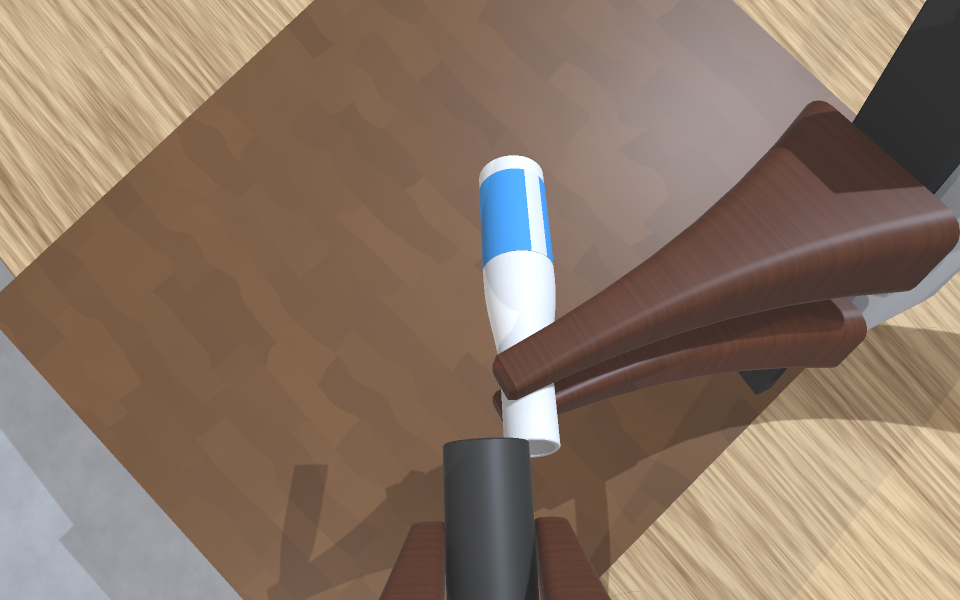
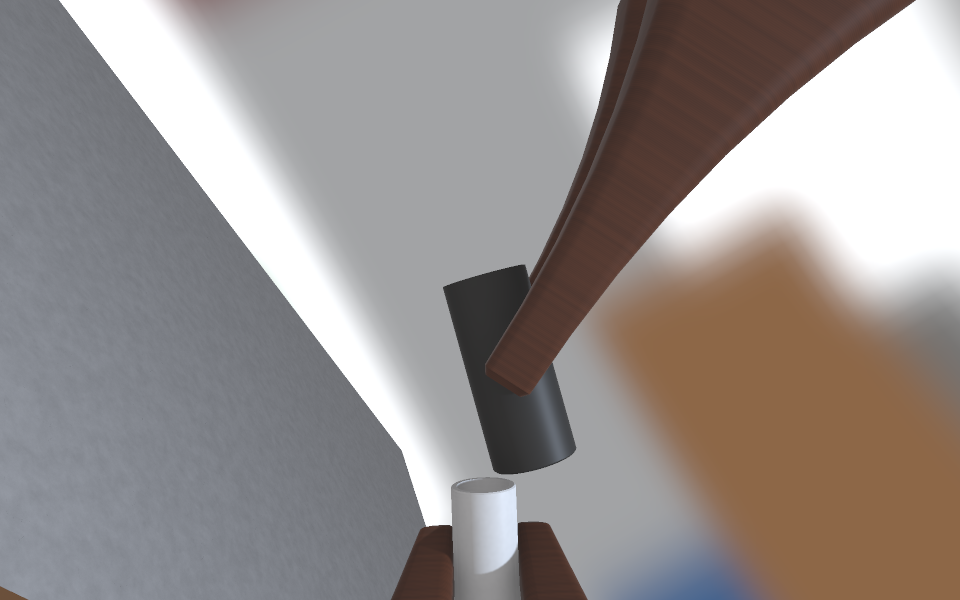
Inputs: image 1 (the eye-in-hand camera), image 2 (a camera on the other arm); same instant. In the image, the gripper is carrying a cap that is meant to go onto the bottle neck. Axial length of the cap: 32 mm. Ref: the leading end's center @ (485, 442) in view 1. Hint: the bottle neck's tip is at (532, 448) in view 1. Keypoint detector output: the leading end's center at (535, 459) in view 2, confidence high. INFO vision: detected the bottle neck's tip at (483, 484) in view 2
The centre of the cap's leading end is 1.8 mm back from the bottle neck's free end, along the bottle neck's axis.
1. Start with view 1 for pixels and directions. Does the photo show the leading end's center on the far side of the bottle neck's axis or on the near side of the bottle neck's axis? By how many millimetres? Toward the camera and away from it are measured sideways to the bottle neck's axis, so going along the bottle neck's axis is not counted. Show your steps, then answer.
View 1: leading end at (485, 442), bottle neck at (532, 448)
View 2: leading end at (535, 459), bottle neck at (483, 484)
Let g be the gap along the axis, d the offset away from view 1's camera, and s the offset to the right in view 1
s ≈ -8.0 mm
In view 1 it looks -1.5 mm out along the axis: 0.94 g + 0.33 d + 0.01 s = -1.5
In view 2 it looks 8.8 mm across the axis (right is positive): -1.0 d + 0.04 s = 8.8
Solving: g = 1.7 mm, d = -9.1 mm
=> 9.1 mm to the near side
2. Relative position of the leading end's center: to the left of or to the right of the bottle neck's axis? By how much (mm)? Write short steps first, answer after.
Leading end at (485, 442), bottle neck at (532, 448)
Gap along the axis ≈ 1.8 mm
Pushed straight on, it lands at (485, 432)
Its miss has a component of 46.1 px left
Scale that way ≈ 5.74 px/mm
Offset = 46.1 / 5.74 = 8.0 mm
=> 8.0 mm left
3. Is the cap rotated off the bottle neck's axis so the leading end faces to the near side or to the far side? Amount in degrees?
13 degrees to the near side
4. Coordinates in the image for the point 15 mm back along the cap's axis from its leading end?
(490, 538)
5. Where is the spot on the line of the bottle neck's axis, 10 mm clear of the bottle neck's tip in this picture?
(536, 505)
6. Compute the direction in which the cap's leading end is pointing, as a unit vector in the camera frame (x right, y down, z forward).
[-0.04, -0.95, 0.32]
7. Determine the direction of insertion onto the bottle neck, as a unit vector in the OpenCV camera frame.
[-0.03, -0.85, 0.53]
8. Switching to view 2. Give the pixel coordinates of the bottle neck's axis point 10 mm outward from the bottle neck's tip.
(480, 420)
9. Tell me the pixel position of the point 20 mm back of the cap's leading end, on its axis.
(503, 344)
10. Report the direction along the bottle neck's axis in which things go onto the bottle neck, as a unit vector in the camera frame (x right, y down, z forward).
[0.04, 1.00, -0.03]
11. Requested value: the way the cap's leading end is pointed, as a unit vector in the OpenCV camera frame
[0.27, 0.96, -0.02]
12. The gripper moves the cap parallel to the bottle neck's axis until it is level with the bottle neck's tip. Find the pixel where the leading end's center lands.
(535, 470)
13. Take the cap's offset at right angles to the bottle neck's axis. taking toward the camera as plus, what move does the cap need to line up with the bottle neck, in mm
+8.7 mm
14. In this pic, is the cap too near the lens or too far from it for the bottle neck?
Too far
